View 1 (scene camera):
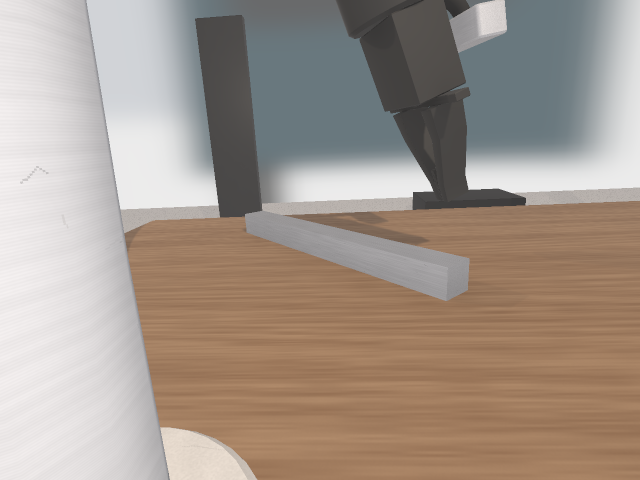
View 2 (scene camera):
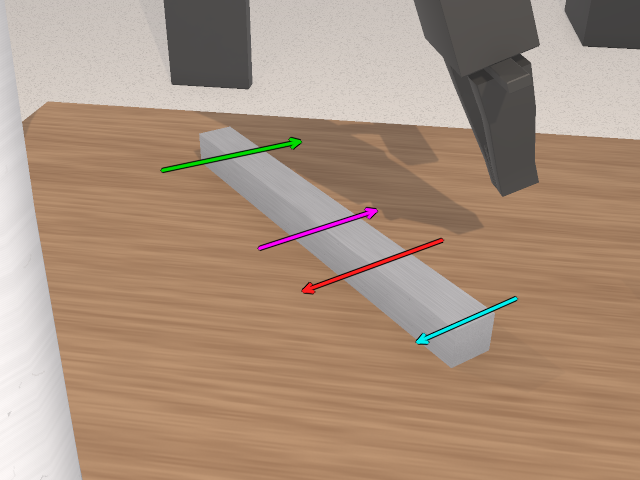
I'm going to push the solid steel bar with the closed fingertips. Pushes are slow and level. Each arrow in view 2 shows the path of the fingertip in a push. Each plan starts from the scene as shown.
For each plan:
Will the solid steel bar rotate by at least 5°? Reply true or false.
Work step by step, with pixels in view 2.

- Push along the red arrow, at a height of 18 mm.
Center of mass: (317, 221)
Path: (441, 240) to (304, 290)
Looking along the push, its line passes 67 mm left of the center of mass.
Pushing on the left turns it clockwise.
Answer: true

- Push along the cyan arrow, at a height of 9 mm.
Center of mass: (317, 221)
Path: (515, 298) to (418, 341)
Looking along the push, its line passes 123 mm left of the center of mass.
Pushing on the left turns it clockwise.
Answer: true
